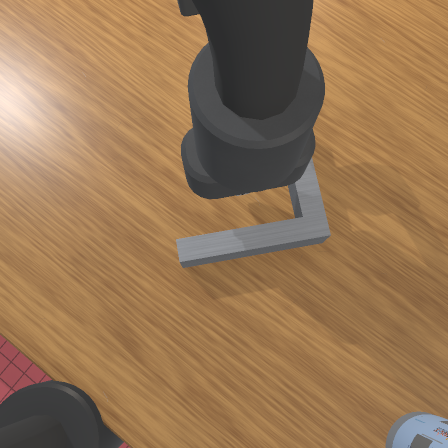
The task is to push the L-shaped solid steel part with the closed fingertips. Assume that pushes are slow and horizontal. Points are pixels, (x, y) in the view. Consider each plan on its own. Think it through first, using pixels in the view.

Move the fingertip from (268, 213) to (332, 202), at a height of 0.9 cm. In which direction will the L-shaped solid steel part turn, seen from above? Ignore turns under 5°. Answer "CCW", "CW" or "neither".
Center of mass: (272, 211)
The line of the push goes through the center of mass.
That leaves almost no lever to turn it.
Answer: neither

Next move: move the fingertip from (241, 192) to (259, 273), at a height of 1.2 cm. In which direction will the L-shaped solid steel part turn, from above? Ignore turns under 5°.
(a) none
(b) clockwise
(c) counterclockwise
Center of mass: (272, 211)
Looking along the push, its line passes 2.2 cm right of the center of mass.
Pushing on the right turns it counterclockwise.
Answer: c

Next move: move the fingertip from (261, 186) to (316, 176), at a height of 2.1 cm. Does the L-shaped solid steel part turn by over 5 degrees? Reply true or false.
Center of mass: (272, 211)
Looking along the push, its line passes 2.2 cm left of the center of mass.
Pushing on the left turns it clockwise.
Answer: true

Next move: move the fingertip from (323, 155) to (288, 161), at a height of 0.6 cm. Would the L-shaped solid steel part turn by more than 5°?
Center of mass: (272, 211)
Looking along the push, its line passes 4.6 cm right of the center of mass.
Pushing on the right turns it counterclockwise.
Answer: Yes

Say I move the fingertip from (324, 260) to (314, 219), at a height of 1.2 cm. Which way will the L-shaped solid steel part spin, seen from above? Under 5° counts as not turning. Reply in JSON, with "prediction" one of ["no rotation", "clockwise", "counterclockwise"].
Center of mass: (272, 211)
Looking along the push, its line passes 3.6 cm right of the center of mass.
Pushing on the right turns it counterclockwise.
Answer: {"prediction": "counterclockwise"}

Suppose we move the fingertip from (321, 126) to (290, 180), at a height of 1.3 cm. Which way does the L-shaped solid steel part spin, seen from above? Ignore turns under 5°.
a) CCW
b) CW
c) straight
Center of mass: (272, 211)
The line of the push goes through the center of mass.
The fingertip meets that side 50° from head-on, so it slides along it, and the force ends up right of the center of mass.
That turns it counterclockwise.
Answer: a

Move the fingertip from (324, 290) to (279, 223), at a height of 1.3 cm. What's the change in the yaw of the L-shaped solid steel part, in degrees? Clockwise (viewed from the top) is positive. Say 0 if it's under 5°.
Center of mass: (272, 211)
The line of the push goes through the center of mass.
That leaves almost no lever to turn it.
Answer: 0

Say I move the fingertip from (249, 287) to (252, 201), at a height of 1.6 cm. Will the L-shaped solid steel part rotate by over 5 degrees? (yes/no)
Center of mass: (272, 211)
Looking along the push, its line passes 1.8 cm left of the center of mass.
Pushing on the left turns it clockwise.
Answer: yes
